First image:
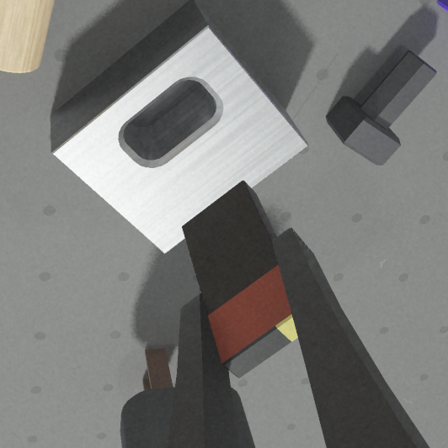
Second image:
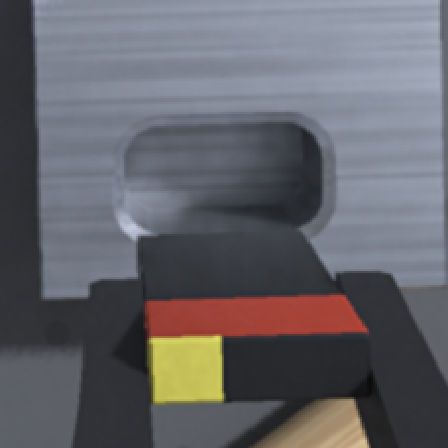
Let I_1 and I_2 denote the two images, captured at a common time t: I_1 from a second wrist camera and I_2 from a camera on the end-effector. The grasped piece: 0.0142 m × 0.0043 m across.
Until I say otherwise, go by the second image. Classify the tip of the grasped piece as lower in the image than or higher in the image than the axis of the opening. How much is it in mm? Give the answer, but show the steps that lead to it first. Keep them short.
Tip at (220, 256), opening at (224, 180)
Gap along the axis ≈ 38.1 mm
Pushed straight in, it lands at (193, 183)
Its miss has a component of 2.5 px toward the bottom of the picture
Scale that way ≈ 9.0 px/mm
Offset = 2.5 / 9.0 = 0.3 mm
Answer: 0.3 mm lower
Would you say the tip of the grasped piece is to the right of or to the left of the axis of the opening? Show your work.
Tip at (220, 256), opening at (224, 180)
Gap along the axis ≈ 38.1 mm
Pushed straight in, it lands at (193, 183)
Its miss has a component of 30.6 px left
Scale that way ≈ 9.06 px/mm
Offset = 30.6 / 9.06 = 3.4 mm
Answer: Left
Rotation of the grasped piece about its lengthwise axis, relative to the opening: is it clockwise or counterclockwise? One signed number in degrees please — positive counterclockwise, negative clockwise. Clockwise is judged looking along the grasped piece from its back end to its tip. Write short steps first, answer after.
Across its tip, its midline runs from (137, 259) to (303, 254)
Matched to the opening, that would run from (137, 259) to (303, 254)
So it's rolled about 0°
Answer: 0
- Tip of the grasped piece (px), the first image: (218, 209)
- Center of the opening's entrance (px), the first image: (171, 123)
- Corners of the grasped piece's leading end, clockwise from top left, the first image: (180, 225), (242, 178), (256, 193), (195, 239)
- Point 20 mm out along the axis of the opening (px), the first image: (186, 169)
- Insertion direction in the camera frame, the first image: [-0.18, -0.48, 0.86]
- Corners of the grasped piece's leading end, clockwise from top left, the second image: (136, 234), (302, 229), (304, 279), (138, 284)
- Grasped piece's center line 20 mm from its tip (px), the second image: (241, 316)
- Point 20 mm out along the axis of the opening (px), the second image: (240, 214)
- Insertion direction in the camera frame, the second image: [-0.01, -0.05, 1.00]
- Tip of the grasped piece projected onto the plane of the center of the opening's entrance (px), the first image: (182, 114)
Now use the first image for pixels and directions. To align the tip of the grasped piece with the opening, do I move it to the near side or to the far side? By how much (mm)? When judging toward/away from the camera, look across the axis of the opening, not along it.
1.4 mm to the far side
